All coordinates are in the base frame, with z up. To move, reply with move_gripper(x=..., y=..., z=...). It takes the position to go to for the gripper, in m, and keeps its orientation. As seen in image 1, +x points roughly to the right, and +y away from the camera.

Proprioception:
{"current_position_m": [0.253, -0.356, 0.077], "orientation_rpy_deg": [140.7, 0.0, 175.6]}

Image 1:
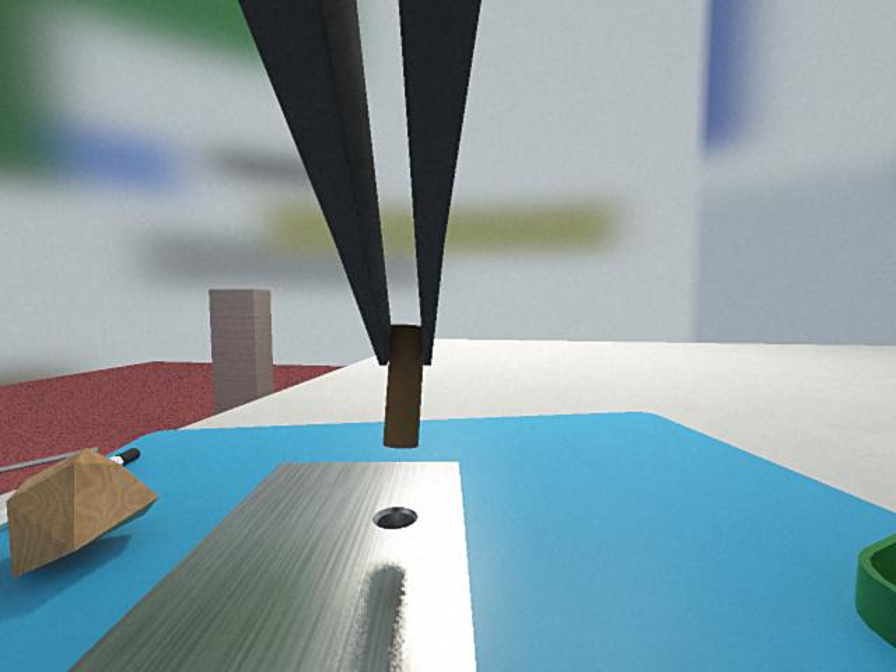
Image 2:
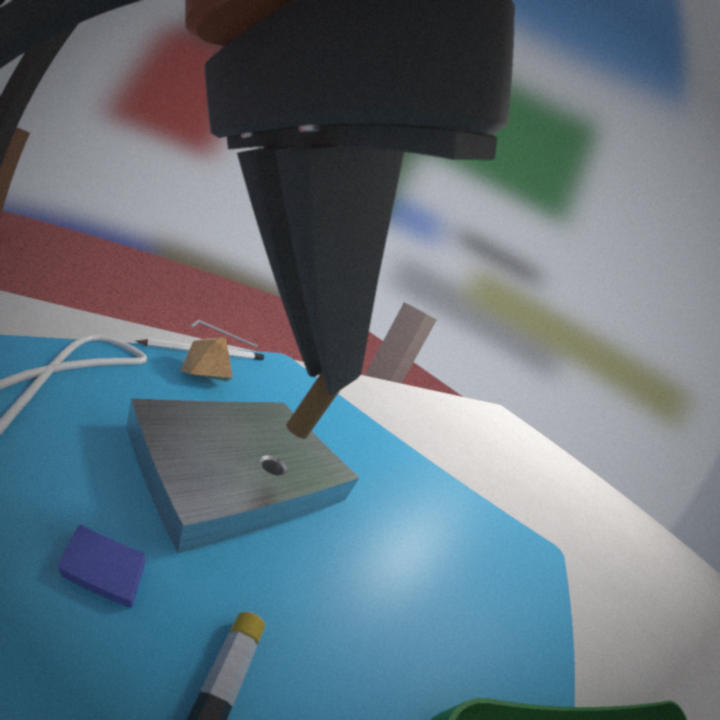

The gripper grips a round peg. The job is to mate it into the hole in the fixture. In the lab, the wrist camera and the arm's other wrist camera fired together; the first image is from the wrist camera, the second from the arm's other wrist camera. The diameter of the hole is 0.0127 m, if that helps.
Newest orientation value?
[140.7, 0.0, 175.6]
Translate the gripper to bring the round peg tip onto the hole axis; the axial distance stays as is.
move_gripper(x=0.251, y=-0.359, z=0.077)
